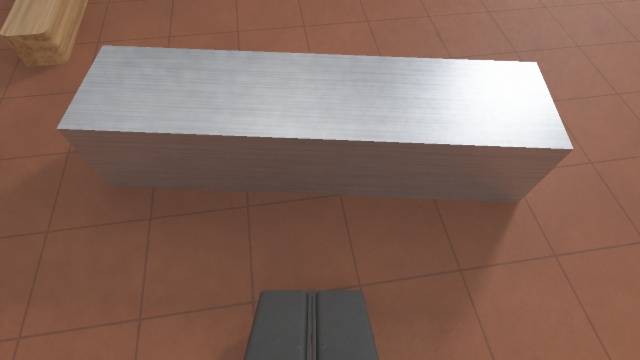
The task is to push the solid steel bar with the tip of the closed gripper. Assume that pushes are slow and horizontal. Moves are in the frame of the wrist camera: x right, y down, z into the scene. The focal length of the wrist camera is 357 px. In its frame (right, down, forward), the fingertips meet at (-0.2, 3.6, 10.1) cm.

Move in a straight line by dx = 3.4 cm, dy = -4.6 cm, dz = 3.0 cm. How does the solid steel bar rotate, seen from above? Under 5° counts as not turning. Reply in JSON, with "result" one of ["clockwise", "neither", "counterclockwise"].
{"result": "counterclockwise"}

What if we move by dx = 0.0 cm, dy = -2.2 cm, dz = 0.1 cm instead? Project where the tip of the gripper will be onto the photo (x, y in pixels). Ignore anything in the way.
(311, 227)

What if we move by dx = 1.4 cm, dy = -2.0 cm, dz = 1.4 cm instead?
(355, 229)
